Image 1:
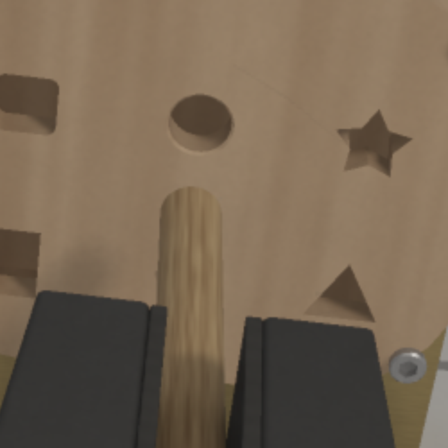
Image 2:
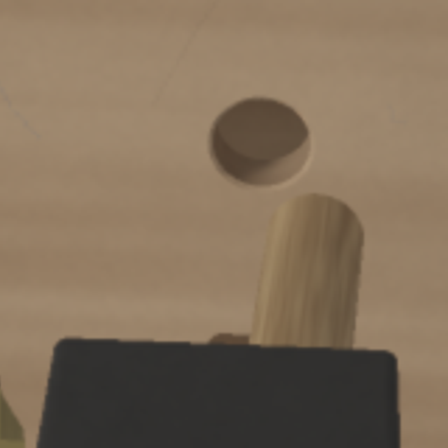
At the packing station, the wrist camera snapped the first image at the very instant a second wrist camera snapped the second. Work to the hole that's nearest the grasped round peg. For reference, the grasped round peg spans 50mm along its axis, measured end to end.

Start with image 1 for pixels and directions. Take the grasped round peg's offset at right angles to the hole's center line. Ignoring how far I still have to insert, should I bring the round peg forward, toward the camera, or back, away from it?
I should bring it forward.
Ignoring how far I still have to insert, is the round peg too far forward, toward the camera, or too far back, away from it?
It's too far back.
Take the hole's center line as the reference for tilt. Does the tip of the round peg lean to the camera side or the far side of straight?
It leans to the far side, by 1.8°.
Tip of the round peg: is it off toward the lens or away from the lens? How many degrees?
Away from the lens, 1.8°
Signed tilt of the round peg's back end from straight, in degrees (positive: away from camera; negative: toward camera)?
-1.8°
